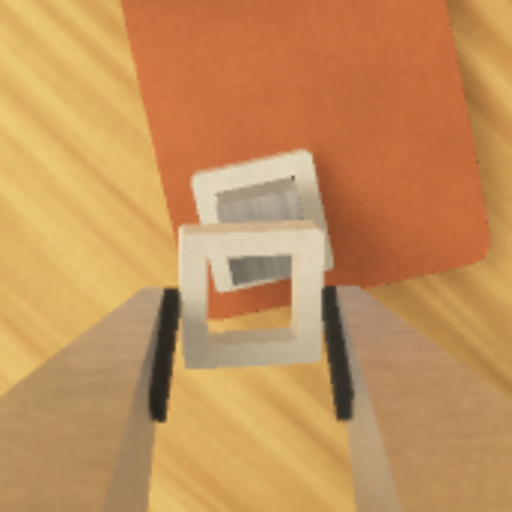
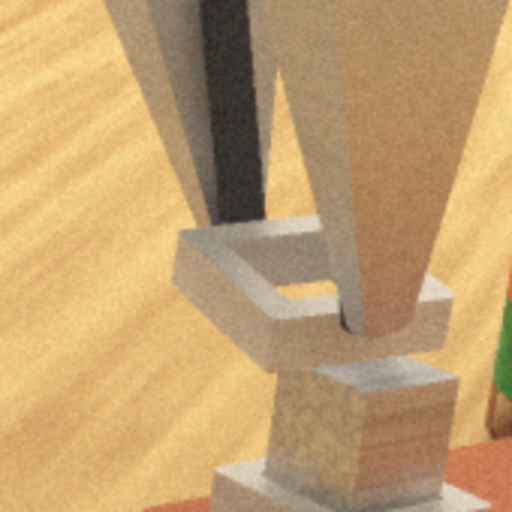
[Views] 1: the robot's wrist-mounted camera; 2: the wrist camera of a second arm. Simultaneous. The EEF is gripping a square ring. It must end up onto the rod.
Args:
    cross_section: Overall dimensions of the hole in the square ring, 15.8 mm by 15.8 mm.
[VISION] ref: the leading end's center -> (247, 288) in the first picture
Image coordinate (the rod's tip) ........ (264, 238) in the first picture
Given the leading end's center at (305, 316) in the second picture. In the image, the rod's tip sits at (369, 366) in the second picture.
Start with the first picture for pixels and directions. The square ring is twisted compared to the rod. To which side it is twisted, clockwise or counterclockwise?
Clockwise

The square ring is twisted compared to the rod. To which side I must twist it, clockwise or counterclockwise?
Counterclockwise

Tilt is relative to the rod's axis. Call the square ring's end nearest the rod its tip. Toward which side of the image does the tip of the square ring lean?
Left

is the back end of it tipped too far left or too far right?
right

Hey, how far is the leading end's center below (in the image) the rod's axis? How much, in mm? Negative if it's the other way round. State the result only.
8

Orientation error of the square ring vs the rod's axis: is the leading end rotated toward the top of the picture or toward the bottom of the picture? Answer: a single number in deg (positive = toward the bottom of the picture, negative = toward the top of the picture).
-4

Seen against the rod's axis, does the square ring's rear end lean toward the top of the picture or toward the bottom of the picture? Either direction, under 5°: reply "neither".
neither
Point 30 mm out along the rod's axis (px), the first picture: (268, 277)
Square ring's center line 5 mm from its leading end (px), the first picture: (251, 297)
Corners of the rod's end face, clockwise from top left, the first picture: (215, 207), (296, 189), (313, 268), (233, 286)
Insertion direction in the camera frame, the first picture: [0.01, -0.16, 0.99]
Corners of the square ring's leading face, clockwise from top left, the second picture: (167, 283), (342, 262), (447, 350), (265, 375)
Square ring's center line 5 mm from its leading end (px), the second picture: (311, 277)
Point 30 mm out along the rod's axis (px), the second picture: (408, 116)
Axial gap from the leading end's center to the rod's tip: 6 mm
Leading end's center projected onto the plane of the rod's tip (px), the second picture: (298, 361)
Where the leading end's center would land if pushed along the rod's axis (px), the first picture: (247, 280)
